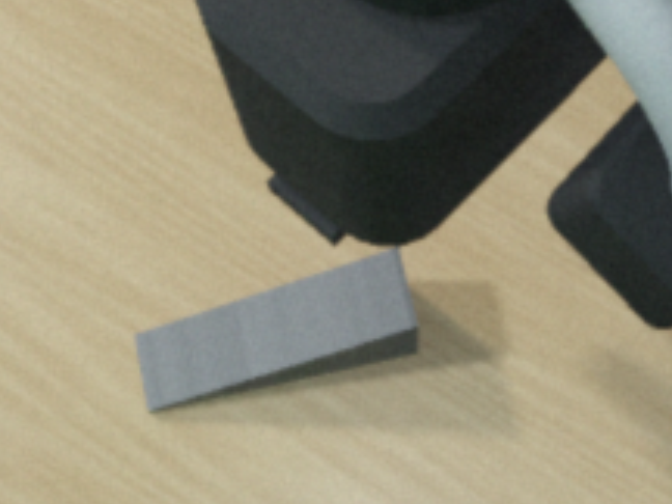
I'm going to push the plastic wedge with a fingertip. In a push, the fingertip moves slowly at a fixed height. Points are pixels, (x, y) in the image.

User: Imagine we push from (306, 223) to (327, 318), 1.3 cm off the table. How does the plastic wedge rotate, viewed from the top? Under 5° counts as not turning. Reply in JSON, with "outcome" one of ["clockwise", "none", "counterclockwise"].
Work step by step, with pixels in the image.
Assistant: In the image, it goes mostly down.
The center of mass is at (310, 328).
The push's line passes right of the center of mass.
Pushing down, right of the center of mass, turns it clockwise.
Answer: {"outcome": "clockwise"}
